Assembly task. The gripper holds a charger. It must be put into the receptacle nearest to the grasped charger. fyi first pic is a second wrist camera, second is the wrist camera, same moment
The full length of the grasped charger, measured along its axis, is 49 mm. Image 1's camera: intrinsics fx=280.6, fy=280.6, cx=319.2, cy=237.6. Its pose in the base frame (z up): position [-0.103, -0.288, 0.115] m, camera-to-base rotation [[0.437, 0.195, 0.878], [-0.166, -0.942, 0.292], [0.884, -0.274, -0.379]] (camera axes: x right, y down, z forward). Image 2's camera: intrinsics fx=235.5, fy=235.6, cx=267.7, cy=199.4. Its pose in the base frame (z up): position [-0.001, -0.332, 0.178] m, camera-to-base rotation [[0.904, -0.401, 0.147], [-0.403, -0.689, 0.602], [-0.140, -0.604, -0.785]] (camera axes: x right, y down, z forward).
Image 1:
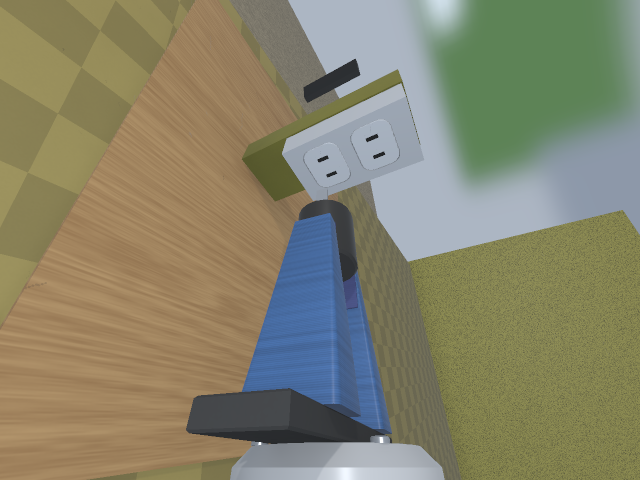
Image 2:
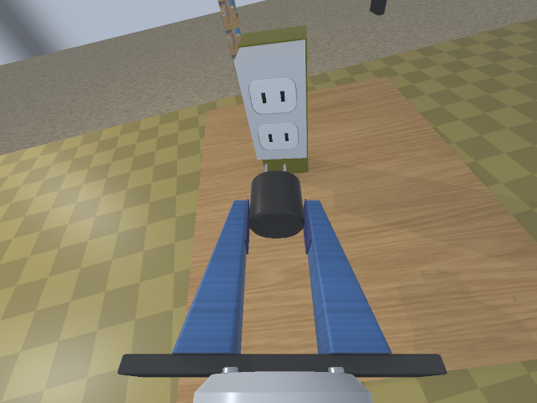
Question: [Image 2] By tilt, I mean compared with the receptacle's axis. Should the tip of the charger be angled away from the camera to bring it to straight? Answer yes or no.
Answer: no

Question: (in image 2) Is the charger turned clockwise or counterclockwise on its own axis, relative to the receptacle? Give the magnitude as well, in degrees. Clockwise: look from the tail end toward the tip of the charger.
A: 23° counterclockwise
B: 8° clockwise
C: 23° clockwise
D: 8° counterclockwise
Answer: B

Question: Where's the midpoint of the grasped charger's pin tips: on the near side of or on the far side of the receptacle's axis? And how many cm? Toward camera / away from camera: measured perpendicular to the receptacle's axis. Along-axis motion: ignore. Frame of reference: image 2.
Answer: Near side, 0.07 cm

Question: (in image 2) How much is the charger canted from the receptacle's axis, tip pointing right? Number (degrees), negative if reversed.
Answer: -5

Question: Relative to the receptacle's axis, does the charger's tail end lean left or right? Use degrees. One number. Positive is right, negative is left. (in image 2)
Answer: +5
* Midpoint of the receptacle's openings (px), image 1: (327, 166)
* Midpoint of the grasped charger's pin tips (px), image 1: (325, 197)
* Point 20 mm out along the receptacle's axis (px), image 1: (325, 184)
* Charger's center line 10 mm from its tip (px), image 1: (325, 210)
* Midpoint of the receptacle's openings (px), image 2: (278, 137)
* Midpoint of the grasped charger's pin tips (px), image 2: (275, 167)
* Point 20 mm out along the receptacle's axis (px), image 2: (276, 155)
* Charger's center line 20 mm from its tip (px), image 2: (275, 188)
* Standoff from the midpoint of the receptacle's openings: 3.30 cm
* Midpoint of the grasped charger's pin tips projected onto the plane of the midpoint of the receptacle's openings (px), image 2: (278, 136)
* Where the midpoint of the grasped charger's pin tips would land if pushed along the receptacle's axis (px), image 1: (328, 166)
